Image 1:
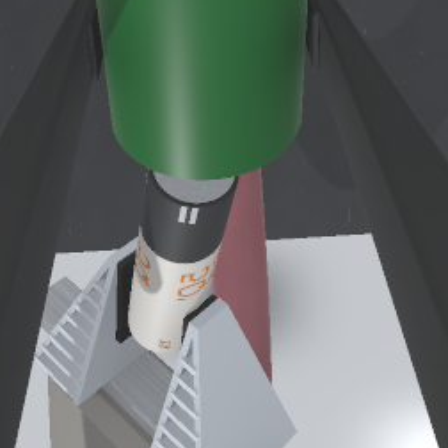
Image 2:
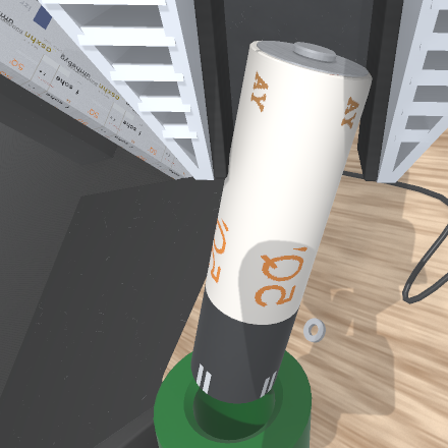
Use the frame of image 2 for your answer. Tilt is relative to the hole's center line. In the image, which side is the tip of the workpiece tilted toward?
Left
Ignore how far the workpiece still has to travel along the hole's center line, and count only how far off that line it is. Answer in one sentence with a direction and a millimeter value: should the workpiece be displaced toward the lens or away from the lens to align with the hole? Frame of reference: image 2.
It should be displaced 3.0 mm away from the lens.
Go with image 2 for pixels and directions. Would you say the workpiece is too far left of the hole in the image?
No
